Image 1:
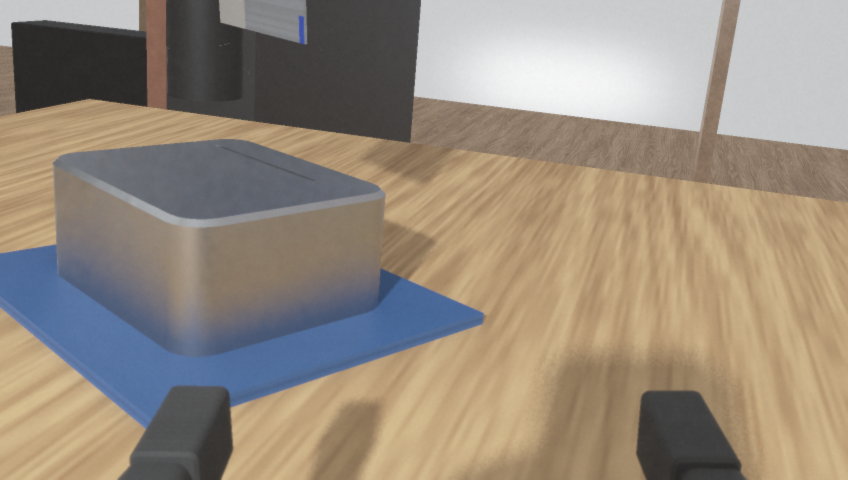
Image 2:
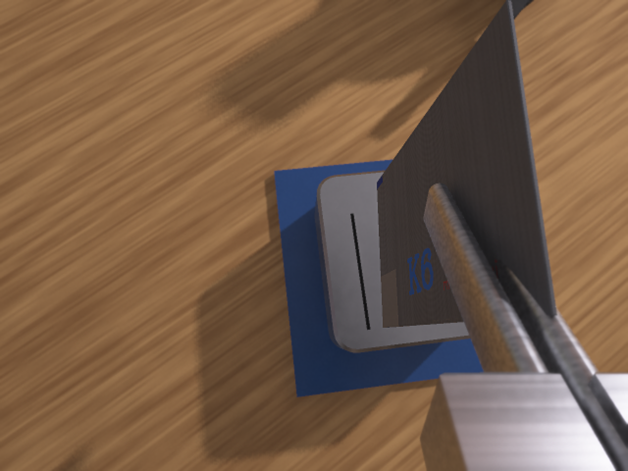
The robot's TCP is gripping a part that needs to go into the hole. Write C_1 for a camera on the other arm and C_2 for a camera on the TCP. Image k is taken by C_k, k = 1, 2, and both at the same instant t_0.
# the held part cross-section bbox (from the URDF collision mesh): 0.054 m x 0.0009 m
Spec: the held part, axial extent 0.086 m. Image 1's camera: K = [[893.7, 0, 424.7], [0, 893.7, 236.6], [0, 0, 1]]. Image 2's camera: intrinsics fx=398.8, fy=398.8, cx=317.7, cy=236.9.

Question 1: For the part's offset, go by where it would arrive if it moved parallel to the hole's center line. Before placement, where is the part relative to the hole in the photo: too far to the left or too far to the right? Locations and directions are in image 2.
It's too far to the right.
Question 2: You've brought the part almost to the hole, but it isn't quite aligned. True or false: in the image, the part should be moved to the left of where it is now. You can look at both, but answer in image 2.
True
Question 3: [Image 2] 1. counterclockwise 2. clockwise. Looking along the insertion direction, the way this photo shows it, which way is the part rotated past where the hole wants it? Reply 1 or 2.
2
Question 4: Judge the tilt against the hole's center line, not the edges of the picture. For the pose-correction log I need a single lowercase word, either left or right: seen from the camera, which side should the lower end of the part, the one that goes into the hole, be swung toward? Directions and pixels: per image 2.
right
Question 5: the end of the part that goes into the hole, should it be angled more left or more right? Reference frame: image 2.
right
